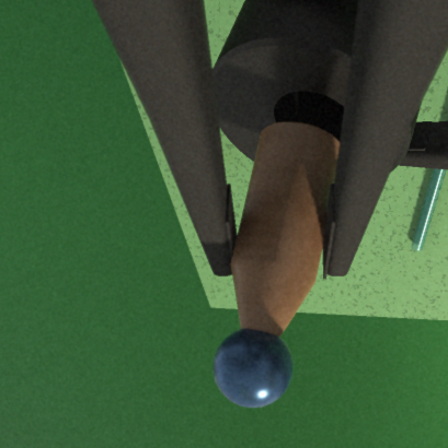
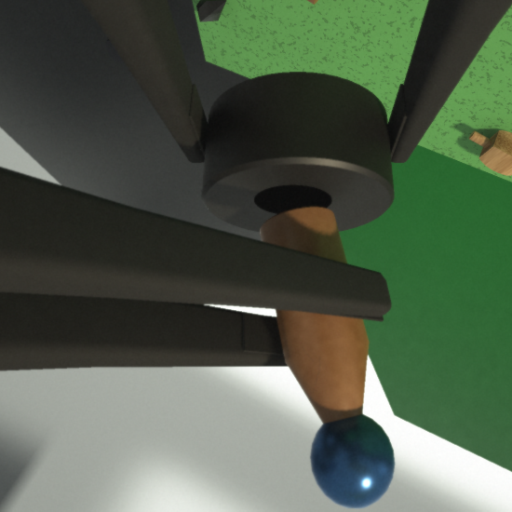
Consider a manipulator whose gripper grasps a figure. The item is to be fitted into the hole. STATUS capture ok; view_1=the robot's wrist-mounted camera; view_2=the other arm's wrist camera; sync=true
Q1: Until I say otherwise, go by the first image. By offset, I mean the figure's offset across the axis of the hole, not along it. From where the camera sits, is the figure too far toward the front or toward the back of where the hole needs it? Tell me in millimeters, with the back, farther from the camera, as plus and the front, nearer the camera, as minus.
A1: +2.1 mm
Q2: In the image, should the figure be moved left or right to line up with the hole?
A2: Right
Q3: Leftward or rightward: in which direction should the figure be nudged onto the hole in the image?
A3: Rightward
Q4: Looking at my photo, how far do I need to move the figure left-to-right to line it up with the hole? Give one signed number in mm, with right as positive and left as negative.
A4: +1.3 mm
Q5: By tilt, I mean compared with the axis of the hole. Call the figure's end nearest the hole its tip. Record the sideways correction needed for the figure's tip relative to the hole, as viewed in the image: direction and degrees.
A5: Right, 7.7°
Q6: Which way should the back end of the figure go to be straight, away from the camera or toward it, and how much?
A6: Toward the camera, 9.9 degrees.
